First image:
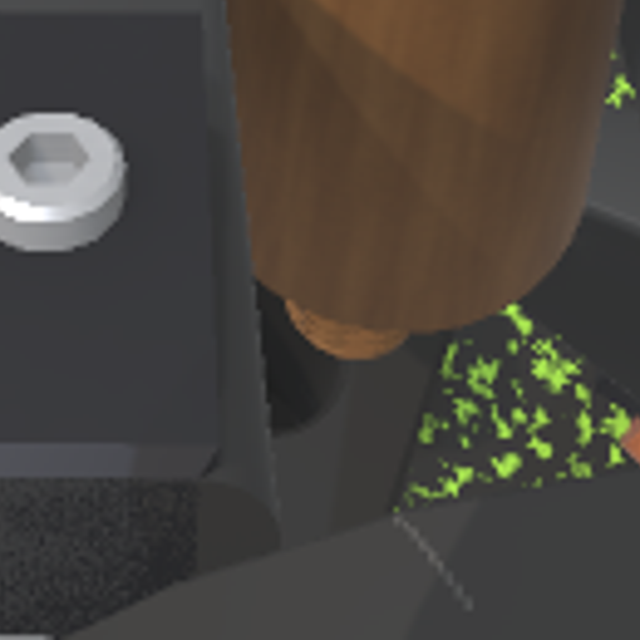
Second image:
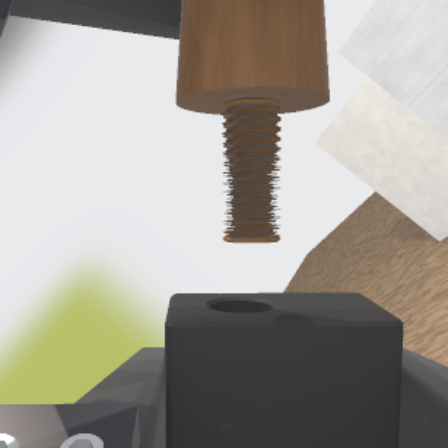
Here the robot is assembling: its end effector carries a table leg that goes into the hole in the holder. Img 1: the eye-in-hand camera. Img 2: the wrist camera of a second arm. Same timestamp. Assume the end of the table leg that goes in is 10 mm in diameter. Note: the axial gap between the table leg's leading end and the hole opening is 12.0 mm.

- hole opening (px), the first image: (264, 344)
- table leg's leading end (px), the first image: (351, 289)
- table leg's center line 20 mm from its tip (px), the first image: (378, 143)
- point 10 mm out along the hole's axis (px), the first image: (275, 285)
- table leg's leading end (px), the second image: (251, 240)
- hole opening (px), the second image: (241, 304)
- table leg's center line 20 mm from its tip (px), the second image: (251, 119)
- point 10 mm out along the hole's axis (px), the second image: (241, 249)
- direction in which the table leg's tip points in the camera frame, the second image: [0.01, 1.00, 0.08]
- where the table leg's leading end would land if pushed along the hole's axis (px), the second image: (250, 311)
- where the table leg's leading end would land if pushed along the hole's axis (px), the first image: (333, 360)
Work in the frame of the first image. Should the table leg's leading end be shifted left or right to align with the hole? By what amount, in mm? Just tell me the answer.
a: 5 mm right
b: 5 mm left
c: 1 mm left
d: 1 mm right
b
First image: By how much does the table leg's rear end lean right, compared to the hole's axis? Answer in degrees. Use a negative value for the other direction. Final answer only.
-2
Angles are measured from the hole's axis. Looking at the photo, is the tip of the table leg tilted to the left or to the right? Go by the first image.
To the right.
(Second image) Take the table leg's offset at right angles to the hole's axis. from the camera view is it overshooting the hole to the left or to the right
to the right
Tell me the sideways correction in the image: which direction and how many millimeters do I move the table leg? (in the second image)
Left, 2 mm
